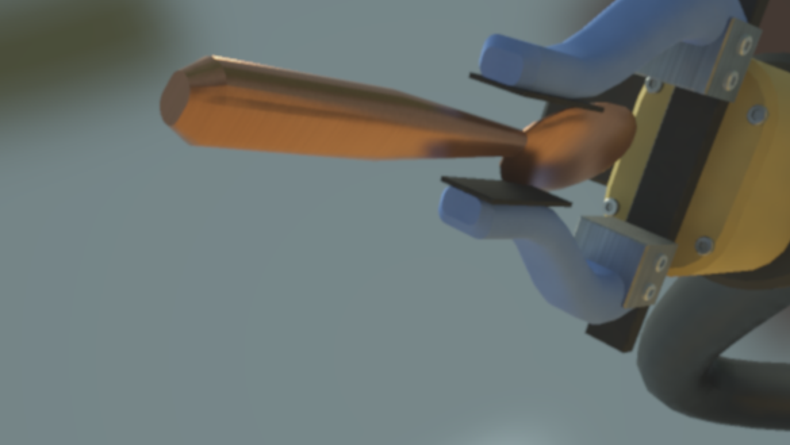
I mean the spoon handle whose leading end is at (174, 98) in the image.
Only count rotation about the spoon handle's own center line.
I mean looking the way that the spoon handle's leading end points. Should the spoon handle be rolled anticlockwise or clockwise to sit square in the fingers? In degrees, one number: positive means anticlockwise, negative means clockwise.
-32
